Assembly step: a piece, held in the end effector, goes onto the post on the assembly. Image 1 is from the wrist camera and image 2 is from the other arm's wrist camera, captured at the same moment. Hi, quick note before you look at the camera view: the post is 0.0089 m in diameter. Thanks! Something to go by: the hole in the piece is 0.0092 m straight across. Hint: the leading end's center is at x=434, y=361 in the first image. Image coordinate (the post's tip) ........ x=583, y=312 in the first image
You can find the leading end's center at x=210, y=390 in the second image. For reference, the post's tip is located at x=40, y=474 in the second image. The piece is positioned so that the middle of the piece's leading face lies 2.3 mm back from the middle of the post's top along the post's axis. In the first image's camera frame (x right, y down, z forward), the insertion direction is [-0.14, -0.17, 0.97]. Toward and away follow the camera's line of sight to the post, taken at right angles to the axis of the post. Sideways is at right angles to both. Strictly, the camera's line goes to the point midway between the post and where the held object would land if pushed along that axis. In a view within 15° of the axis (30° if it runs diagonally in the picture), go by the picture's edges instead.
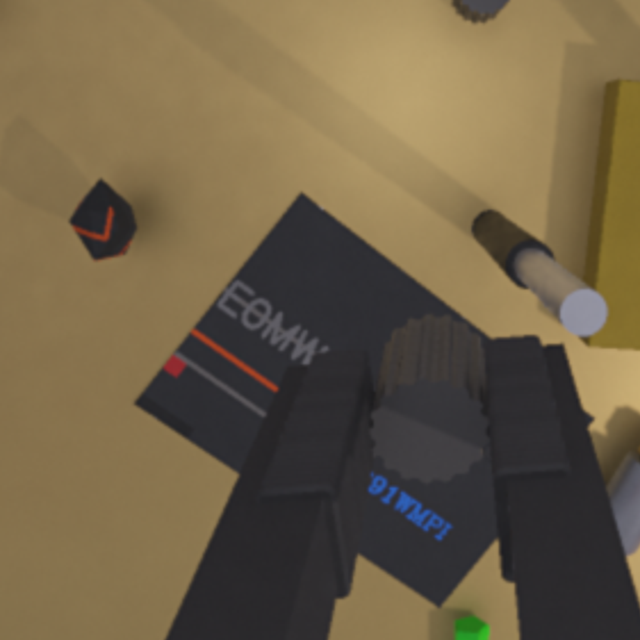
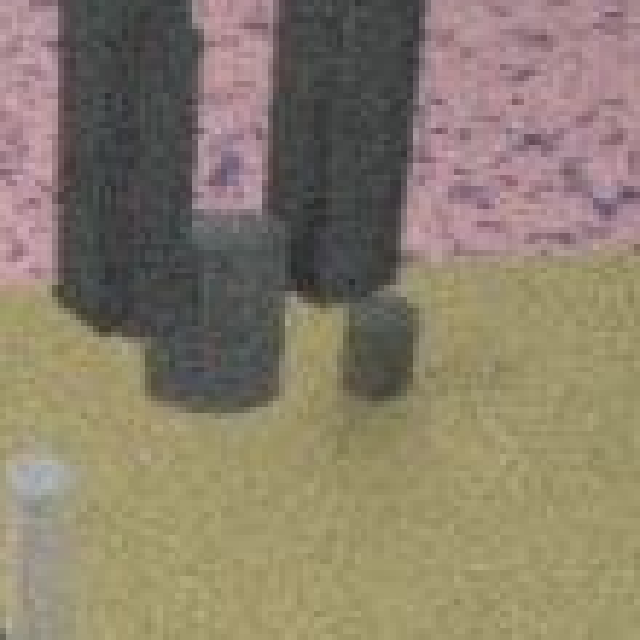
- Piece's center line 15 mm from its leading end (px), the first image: x=431, y=403
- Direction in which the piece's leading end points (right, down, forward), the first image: [-0.06, -0.38, 0.93]
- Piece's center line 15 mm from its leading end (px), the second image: x=215, y=290
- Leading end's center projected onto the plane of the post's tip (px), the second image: x=210, y=403
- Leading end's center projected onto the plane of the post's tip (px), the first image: x=434, y=358

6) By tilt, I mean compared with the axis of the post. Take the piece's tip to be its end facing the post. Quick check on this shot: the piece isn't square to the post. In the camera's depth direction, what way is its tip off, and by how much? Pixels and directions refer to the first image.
Toward the camera, 8.1°

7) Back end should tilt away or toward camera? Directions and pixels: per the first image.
toward

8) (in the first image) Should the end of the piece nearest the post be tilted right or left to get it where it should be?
left

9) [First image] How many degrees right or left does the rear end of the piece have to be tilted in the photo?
10.4° right.
